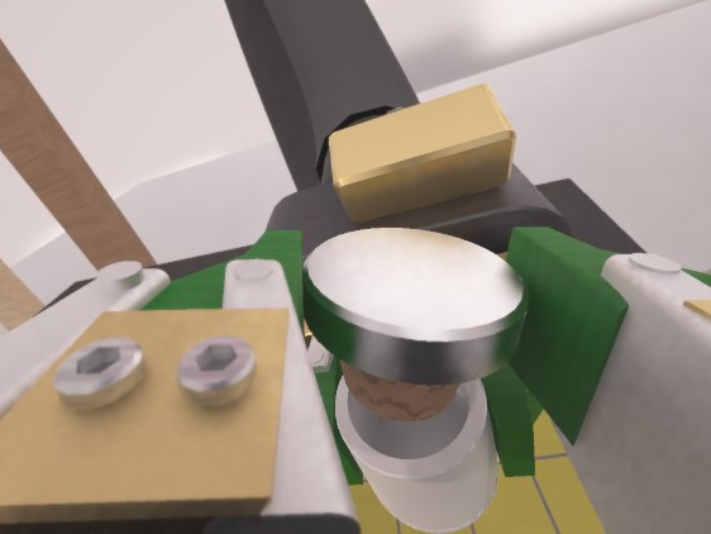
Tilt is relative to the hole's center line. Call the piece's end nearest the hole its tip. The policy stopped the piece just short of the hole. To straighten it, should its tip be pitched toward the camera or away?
Its tip should be pitched away from the camera.
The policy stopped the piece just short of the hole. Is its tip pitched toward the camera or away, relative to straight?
Its tip is pitched toward the camera.
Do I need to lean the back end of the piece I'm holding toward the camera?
Yes.
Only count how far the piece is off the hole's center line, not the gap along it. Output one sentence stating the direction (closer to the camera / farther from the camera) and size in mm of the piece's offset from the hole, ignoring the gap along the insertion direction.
The piece is 3.5 mm closer to the camera.
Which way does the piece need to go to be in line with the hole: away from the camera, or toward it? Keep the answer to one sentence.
It needs to go away from the camera.
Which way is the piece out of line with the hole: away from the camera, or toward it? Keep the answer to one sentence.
It is out of line toward the camera.
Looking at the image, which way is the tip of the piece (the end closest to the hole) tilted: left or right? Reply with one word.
left
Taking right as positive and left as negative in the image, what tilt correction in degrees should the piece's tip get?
20.4°
